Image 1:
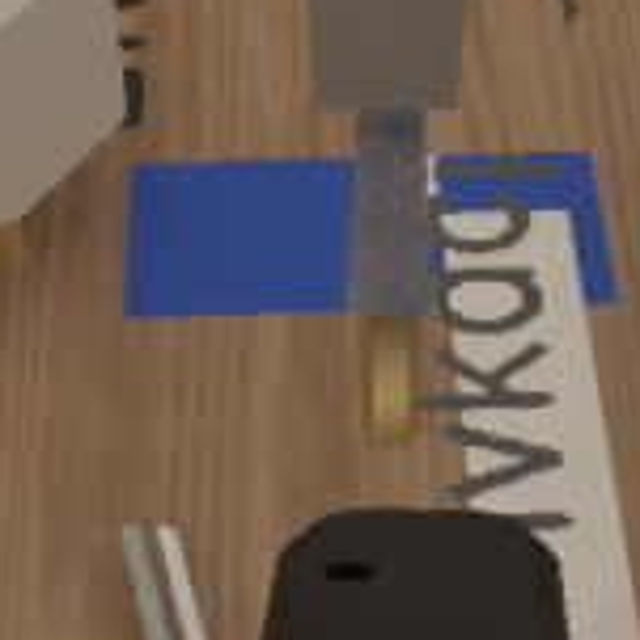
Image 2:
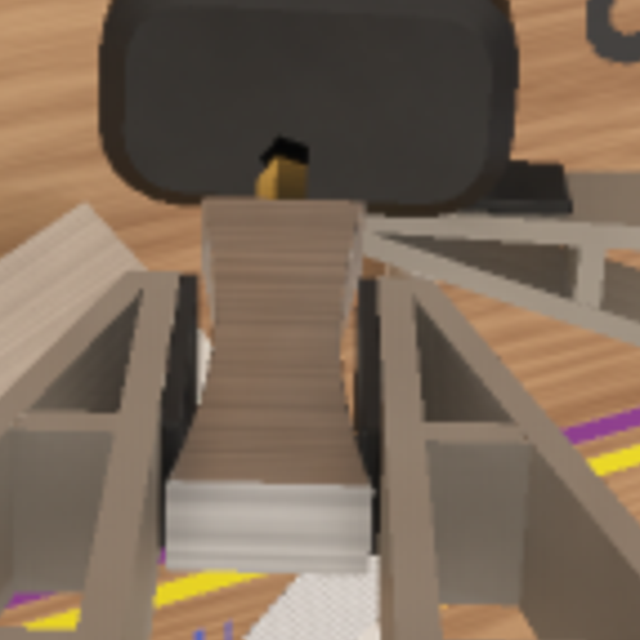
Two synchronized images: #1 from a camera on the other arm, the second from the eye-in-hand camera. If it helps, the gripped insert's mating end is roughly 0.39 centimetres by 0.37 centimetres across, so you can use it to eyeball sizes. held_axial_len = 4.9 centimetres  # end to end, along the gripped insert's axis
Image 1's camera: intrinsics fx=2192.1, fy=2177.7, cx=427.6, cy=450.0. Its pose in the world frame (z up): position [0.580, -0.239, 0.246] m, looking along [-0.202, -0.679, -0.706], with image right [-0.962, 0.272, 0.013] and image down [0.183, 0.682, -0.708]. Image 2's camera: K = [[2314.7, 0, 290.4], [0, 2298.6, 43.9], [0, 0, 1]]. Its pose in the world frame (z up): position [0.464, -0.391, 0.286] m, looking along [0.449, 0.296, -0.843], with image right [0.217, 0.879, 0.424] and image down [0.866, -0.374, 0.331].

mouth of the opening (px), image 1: [349, 572]
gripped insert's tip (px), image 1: [390, 436]
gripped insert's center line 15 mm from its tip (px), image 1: [390, 224]
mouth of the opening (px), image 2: [286, 159]
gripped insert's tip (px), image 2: [285, 178]
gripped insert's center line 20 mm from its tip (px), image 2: [279, 298]
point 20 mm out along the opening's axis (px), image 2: [280, 268]
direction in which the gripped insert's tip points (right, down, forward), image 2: [0.02, -0.35, 0.93]
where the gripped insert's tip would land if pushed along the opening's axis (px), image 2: [287, 127]
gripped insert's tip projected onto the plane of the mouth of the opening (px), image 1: [389, 572]
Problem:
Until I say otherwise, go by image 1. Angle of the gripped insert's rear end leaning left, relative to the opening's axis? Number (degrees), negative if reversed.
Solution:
0
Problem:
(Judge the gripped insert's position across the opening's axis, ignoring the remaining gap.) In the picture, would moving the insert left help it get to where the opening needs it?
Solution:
Yes
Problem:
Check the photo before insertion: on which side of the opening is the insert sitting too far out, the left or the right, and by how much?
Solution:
The right, 3 mm
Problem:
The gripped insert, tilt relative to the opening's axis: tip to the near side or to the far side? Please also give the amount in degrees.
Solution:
0°
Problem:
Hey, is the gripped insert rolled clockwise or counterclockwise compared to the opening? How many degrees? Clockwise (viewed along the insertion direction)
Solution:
1° counterclockwise
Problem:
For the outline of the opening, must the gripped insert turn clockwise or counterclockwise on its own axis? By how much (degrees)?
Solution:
1° clockwise
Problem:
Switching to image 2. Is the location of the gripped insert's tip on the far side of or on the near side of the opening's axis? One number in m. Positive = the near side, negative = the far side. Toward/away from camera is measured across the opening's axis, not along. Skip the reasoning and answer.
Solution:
+0.003
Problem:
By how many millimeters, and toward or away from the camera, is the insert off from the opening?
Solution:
3 mm toward the camera.
